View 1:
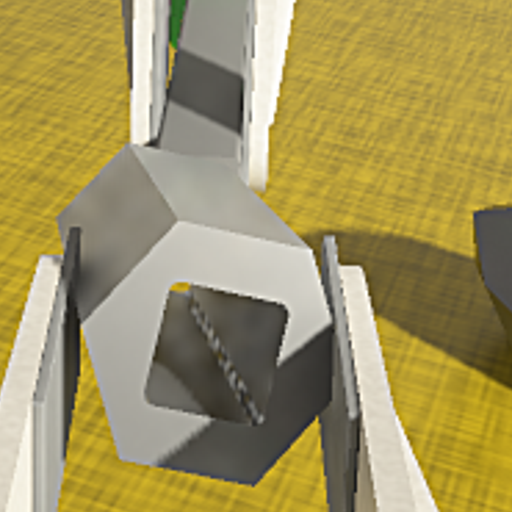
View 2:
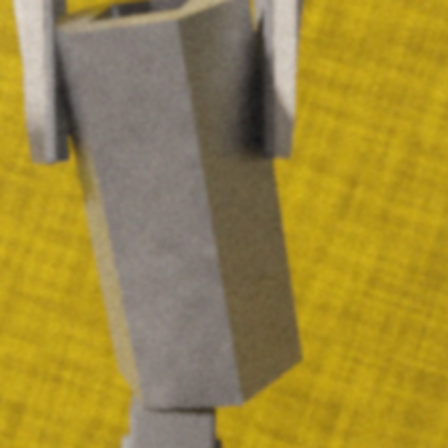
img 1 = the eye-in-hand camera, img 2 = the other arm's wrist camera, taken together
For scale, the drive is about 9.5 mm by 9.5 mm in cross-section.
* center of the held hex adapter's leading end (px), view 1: [155, 239]
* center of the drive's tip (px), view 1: [195, 196]
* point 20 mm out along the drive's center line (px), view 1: [184, 285]
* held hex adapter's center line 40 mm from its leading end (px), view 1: [212, 345]
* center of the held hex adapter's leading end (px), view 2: [209, 366]
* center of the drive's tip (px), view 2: [173, 403]
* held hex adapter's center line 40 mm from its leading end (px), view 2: [148, 29]
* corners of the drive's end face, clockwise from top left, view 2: [133, 392], [214, 394], [216, 415], [129, 413]
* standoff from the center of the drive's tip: 3.5 mm
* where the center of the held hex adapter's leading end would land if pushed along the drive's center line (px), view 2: [208, 396]
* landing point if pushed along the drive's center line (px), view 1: [157, 224]
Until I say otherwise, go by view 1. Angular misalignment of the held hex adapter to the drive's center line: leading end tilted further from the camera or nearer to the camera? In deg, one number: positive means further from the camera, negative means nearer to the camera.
+16.2
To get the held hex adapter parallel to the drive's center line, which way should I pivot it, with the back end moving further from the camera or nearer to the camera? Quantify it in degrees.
further, 16.2°
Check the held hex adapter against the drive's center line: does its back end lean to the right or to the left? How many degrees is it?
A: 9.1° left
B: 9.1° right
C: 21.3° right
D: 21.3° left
B
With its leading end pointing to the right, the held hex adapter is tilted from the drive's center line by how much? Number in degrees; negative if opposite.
-9.1
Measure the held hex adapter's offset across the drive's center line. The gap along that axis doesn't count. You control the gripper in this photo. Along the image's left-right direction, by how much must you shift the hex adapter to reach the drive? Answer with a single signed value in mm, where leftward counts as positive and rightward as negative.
-3.6 mm
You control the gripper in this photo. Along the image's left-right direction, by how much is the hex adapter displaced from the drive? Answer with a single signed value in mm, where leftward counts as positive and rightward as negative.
+3.6 mm
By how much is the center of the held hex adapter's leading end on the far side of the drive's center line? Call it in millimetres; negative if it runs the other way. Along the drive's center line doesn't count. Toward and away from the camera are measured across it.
+4.1
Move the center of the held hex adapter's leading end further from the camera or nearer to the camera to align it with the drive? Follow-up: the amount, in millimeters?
nearer, 4.1 mm
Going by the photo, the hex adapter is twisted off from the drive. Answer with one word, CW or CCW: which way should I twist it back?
CCW
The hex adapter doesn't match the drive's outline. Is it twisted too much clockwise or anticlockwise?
clockwise
